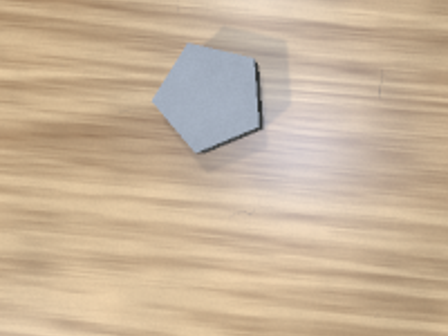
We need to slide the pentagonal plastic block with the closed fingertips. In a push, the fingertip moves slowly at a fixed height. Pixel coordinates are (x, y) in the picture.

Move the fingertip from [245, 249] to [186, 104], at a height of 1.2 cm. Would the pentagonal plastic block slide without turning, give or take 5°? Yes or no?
No
